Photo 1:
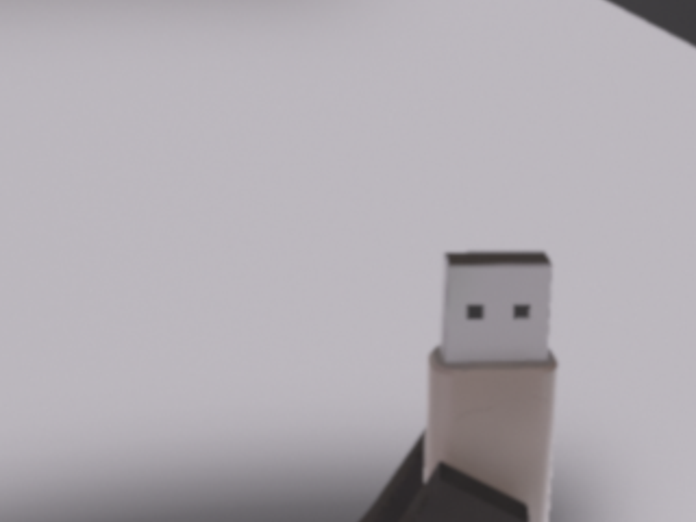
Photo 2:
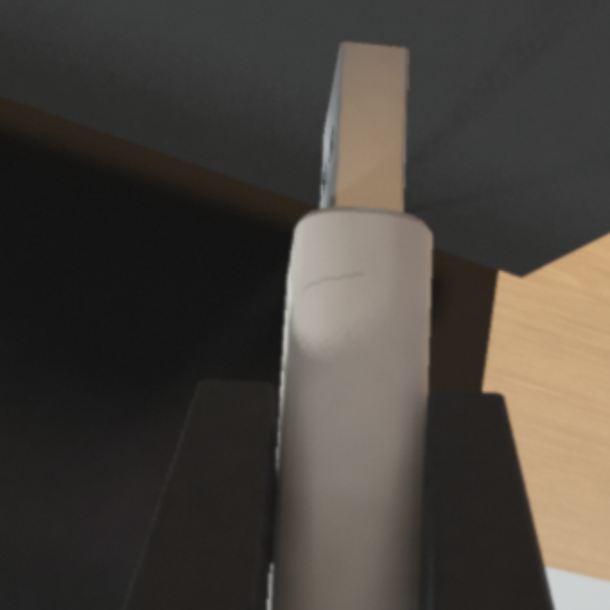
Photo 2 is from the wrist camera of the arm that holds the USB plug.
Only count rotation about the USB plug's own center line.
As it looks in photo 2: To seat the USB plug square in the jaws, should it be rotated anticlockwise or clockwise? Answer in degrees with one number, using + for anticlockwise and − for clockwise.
6
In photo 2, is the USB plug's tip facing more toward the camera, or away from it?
Away
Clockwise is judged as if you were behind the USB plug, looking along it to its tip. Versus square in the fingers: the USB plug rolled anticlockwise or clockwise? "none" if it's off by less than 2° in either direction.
Clockwise
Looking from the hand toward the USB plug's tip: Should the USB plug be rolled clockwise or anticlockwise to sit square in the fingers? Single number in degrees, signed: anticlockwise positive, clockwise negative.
6
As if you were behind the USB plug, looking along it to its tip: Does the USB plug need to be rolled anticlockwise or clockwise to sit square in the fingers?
Anticlockwise
